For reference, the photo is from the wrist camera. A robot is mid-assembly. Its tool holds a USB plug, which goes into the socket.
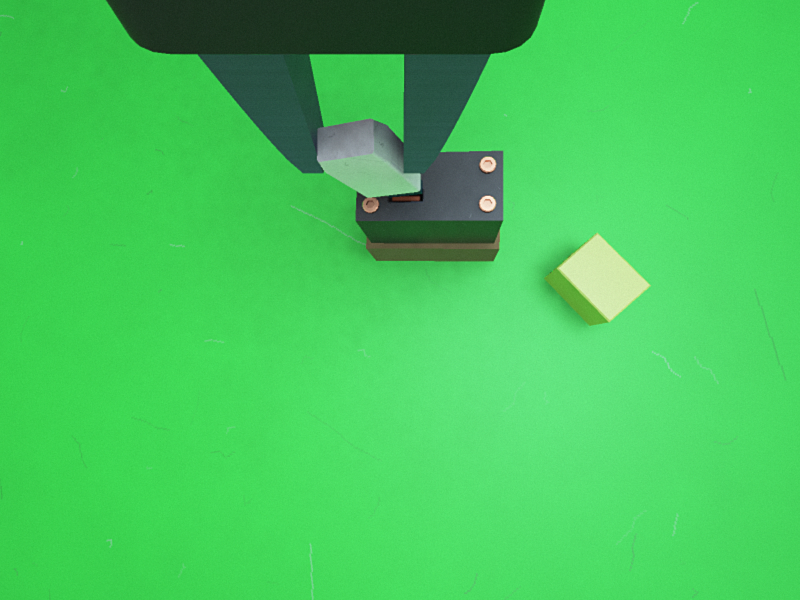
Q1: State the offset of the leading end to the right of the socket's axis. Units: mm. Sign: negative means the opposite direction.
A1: 0.4
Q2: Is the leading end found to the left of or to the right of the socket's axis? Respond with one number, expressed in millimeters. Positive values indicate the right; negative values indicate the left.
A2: 0.4
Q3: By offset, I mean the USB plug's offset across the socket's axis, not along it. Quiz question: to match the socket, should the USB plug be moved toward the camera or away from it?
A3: Away from it
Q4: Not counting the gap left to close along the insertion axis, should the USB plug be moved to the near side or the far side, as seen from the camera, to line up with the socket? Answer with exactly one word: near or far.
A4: far
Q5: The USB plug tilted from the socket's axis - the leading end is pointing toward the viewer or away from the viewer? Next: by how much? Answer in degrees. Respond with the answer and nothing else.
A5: away, 1°
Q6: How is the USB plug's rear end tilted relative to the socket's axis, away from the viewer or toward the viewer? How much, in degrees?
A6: toward, 1°
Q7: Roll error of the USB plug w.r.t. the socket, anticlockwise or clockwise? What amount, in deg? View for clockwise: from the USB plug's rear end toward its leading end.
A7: anticlockwise, 2°
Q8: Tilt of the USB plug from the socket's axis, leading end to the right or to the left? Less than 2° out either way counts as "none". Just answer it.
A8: right
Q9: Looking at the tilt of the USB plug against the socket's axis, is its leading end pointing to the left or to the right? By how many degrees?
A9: right, 14°
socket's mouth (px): [405, 195]
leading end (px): [405, 189]
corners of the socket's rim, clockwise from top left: [388, 188], [423, 188], [423, 201], [388, 202]
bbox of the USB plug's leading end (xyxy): [388, 180, 422, 197]
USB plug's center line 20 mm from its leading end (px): [383, 171]
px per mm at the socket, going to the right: 2.8
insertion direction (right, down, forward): [0.11, 0.11, 0.99]
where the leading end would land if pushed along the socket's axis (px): [407, 197]
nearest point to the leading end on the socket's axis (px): [403, 187]
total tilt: 14°
